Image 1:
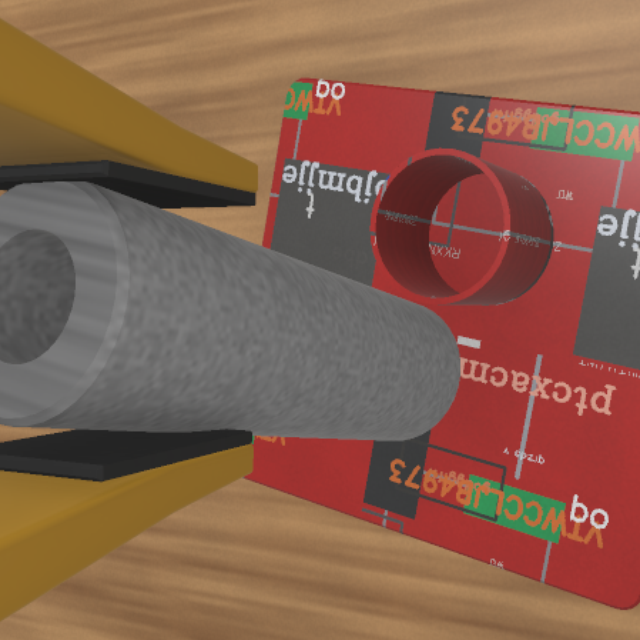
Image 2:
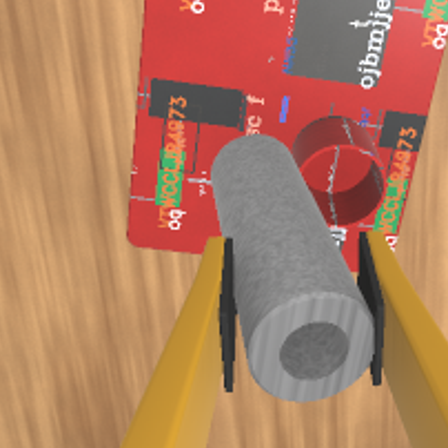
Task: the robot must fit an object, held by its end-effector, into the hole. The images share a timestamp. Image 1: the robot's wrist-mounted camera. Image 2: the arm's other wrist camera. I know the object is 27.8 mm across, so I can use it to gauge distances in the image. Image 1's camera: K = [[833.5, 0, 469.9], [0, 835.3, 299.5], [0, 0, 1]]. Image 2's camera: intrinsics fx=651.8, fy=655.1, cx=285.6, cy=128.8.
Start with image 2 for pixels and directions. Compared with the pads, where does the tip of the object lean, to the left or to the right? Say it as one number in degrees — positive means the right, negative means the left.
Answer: -9

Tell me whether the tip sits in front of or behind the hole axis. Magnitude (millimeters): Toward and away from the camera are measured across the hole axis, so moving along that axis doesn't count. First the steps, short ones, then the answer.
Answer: Image 2: tip at (253, 173), hole at (341, 187)
Image 1: tip at (397, 370), hole at (437, 226)
Let g be the gap along the axis, d the offset away from image 2's camera, and s the offset to the right in image 2
s ≈ -28.1 mm
In image 2 it looks -11.0 mm out along the axis: 0.46 g + 0.88 d + 0.12 s = -11.0
In image 1 it looks 2.2 mm out along the axis: 0.45 g - 0.86 d + 0.26 s = 2.2
Solving: g = 2.3 mm, d = -9.9 mm
=> 9.9 mm in front

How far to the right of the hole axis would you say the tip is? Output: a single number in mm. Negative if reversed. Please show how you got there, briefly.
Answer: Tip at (253, 173), hole at (341, 187)
Gap along the axis ≈ 2.4 mm
Pushed straight in, it lands at (253, 170)
Its miss has a component of 85.1 px to the left
Scale that way ≈ 3.02 px/mm
Offset = 85.1 / 3.02 = 28.2 mm
=> -28.2

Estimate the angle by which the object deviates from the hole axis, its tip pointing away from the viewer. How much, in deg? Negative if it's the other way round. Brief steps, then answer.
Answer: If it were straight, the object would be seen about 25° from end-on
It's seen about 27° from end-on
Its back end leans 27 - 25 = 2° away from the viewer, so its tip points toward the viewer
=> -2

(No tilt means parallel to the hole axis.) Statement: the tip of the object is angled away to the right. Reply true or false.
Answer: false
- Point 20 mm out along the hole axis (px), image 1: (387, 216)
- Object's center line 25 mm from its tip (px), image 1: (329, 357)
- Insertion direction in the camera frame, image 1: [0.41, 0.01, 0.91]
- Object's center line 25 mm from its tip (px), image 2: (266, 210)
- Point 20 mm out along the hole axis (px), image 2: (348, 217)
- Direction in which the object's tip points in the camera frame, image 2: [-0.19, -0.36, 0.91]
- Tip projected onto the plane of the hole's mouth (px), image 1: (402, 369)
